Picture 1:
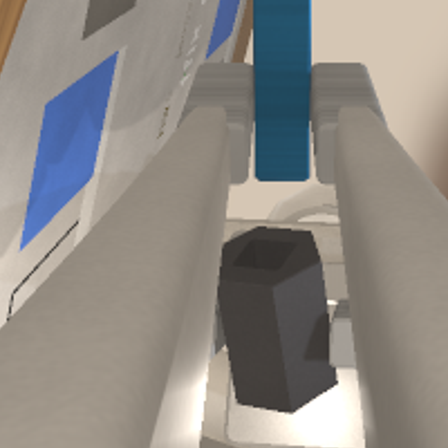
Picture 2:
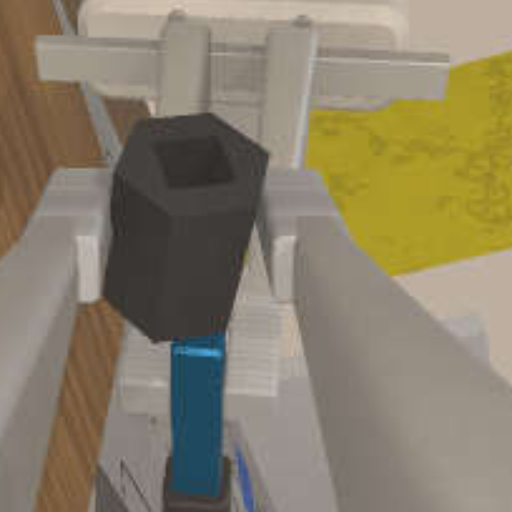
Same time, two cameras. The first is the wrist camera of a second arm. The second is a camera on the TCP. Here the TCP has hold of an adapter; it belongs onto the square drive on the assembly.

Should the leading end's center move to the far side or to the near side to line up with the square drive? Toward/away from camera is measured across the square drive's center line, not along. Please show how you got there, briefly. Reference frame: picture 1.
Picture 1: leading end at (264, 254), square drive at (282, 174)
Picture 2: leading end at (172, 289), square drive at (198, 332)
Let g be the gap along the axis, d the offset away from picture 1's camera, and s the offset to the right in picture 1
s ≈ -3.2 mm
In picture 1 it looks 15.2 mm out along the axis: 0.95 g - 0.32 d = 15.2
In picture 2 it looks 6.9 mm out along the axis: 0.71 g - 0.7 d - 0.07 s = 6.9
Solving: g = 19.4 mm, d = 10.2 mm
Final answer: Near side
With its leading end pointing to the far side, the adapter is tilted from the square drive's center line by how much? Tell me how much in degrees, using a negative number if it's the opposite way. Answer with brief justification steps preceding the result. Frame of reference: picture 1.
Leading end at (264, 254)
20 mm back along its center line: (278, 341)
If it were straight, that would be at (265, 349)
The difference has a component of 6.5 px to the far side
At about 2.6 px/mm, that's 6.5 / 2.6 = 2.5 mm
Its rear end leans asin(2.5 / 20) = 7° that way, so its leading end points to the near side
Final answer: -7
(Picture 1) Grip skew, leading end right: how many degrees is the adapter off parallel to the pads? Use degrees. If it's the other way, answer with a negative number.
-7
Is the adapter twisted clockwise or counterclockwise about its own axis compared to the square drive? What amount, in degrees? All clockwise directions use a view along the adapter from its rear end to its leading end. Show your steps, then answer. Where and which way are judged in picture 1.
Across its leading end, its midline runs from (214, 248) to (317, 259)
Matched to the square drive, that would run from (208, 260) to (321, 247)
So it's rolled about 23° counterclockwise
Final answer: Counterclockwise, 23°
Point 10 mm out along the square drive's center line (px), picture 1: (282, 228)
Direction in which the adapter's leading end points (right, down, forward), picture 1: [-0.13, -0.94, -0.32]
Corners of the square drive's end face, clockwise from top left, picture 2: (179, 315), (222, 319), (219, 350), (174, 347)
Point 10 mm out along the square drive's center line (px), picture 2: (199, 291)
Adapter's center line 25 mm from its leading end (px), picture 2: (191, 177)
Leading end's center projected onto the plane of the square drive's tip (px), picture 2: (173, 373)
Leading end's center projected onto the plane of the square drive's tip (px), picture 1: (264, 156)
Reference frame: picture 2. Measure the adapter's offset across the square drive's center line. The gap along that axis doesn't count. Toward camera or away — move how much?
9.9 mm away from the camera.
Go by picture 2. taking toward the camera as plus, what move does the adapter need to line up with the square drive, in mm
-9.9 mm
